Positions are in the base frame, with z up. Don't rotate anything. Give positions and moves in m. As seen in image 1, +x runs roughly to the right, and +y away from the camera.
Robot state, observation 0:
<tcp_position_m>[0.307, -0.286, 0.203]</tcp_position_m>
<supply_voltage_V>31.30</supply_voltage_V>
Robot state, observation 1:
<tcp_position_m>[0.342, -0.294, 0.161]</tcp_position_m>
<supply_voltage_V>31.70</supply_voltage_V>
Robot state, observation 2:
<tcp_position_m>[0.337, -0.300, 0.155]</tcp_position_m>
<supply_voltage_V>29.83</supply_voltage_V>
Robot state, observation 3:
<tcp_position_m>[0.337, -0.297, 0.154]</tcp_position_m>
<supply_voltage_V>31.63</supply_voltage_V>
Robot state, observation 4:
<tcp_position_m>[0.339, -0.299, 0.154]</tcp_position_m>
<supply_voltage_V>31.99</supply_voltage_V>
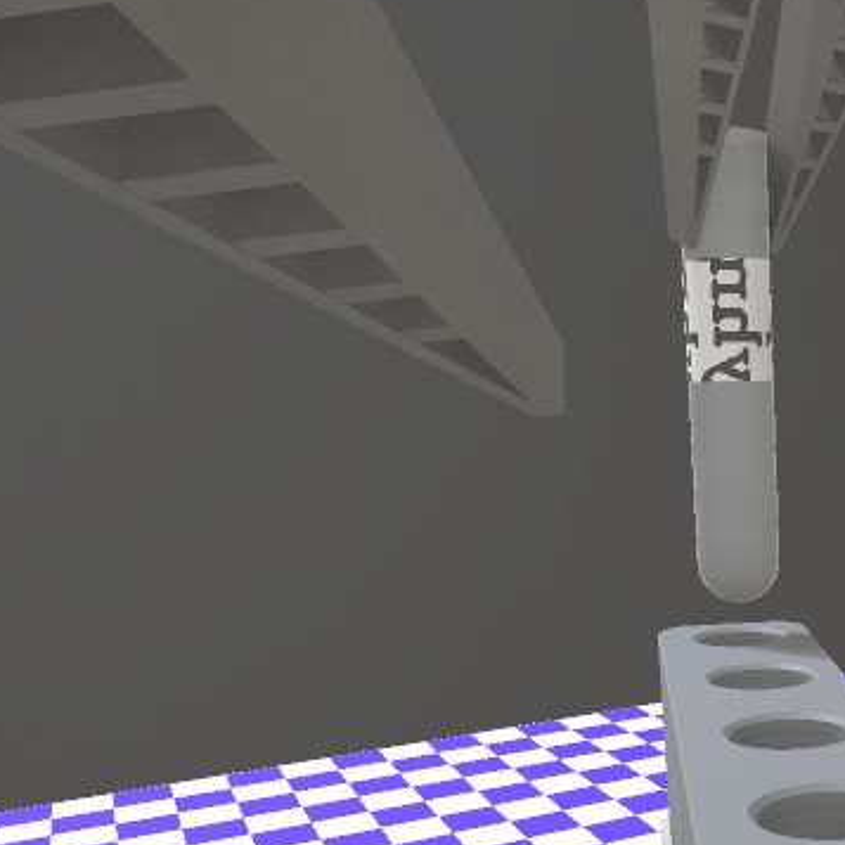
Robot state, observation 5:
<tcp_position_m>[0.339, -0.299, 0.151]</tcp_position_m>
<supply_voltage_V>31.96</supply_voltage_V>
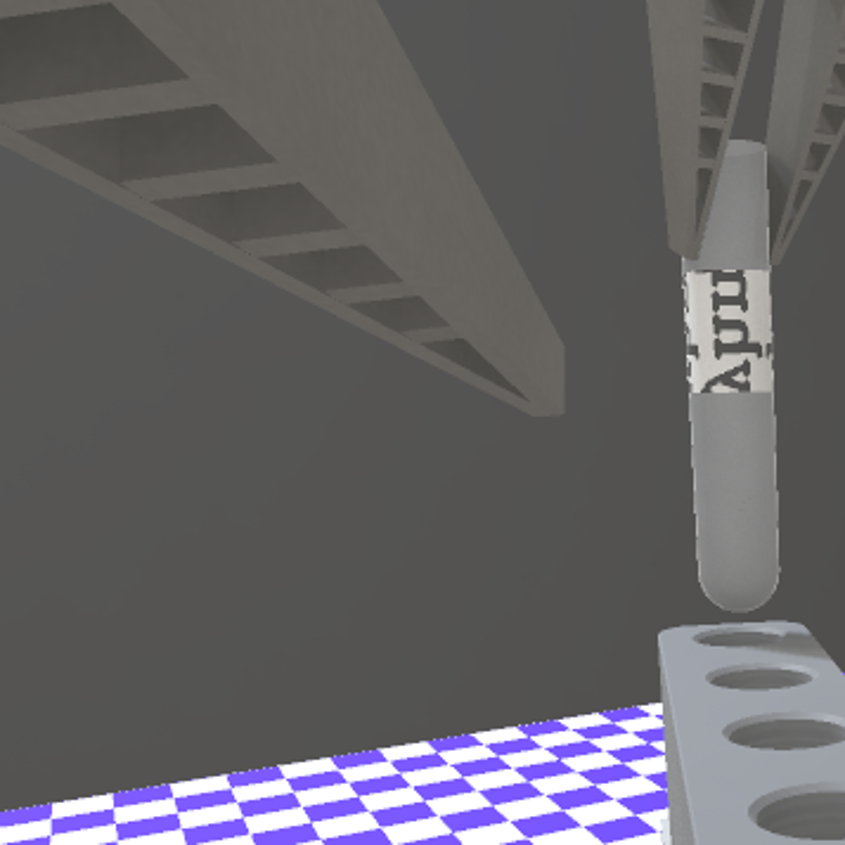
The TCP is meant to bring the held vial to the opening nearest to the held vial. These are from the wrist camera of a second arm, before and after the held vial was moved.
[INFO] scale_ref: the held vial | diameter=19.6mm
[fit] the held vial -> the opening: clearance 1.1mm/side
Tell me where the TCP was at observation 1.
[0.342, -0.294, 0.161]

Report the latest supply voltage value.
31.96 V
